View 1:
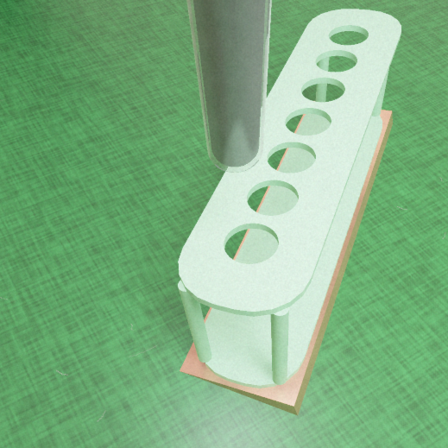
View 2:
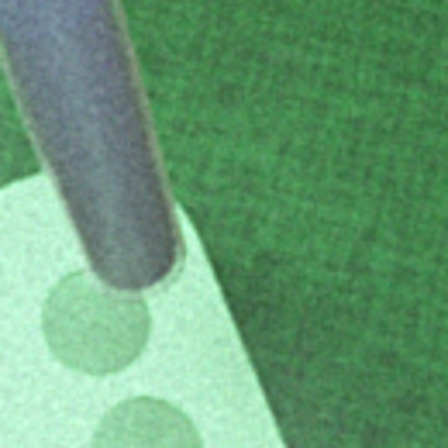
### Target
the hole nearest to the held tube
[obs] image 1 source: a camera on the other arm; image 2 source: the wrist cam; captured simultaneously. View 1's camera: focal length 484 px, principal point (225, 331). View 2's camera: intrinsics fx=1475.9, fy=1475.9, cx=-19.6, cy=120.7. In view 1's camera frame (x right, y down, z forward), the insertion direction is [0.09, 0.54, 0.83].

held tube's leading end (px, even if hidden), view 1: (235, 149)
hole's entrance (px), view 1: (251, 243)
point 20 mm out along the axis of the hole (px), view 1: (247, 188)
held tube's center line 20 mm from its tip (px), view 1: (233, 90)
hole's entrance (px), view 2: (96, 321)
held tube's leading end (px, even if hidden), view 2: (135, 257)
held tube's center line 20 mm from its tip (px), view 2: (107, 174)
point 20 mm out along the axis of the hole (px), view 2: (110, 288)
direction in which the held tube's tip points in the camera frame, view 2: [0.24, 0.55, 0.80]
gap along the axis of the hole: 32 mm
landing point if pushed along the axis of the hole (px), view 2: (109, 314)
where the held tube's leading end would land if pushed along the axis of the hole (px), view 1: (243, 242)

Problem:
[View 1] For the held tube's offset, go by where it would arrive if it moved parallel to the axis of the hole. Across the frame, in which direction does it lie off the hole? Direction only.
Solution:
left

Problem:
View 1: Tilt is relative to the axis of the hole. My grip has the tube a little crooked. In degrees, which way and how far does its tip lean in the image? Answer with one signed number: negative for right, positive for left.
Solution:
2°

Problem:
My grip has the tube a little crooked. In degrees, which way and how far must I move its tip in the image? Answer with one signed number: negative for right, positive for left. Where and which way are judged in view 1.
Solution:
-2°

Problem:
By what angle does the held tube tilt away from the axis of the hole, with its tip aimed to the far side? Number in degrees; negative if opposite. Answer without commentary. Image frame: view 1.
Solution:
21
